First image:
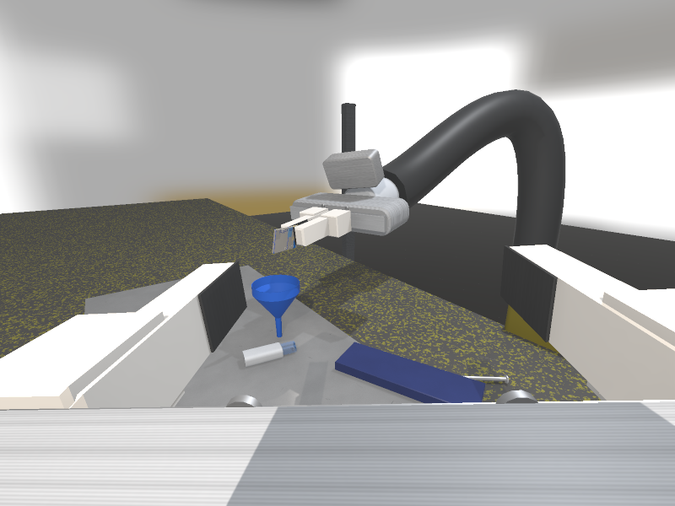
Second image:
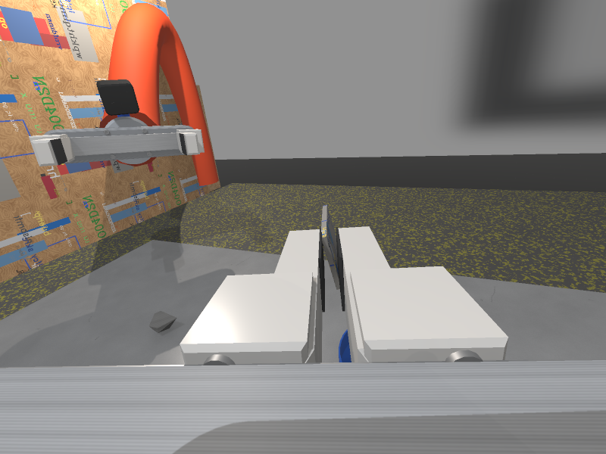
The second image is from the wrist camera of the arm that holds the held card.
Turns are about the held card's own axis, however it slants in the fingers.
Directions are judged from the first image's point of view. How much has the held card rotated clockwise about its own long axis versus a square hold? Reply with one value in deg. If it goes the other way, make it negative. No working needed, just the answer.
+12

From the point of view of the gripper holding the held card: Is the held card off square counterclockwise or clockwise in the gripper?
Counterclockwise

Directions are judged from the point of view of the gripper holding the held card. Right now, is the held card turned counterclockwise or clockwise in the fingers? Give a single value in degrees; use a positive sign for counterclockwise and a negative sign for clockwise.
+12

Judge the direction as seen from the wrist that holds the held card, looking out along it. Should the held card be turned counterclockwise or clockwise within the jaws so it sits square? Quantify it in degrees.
Clockwise, 12°
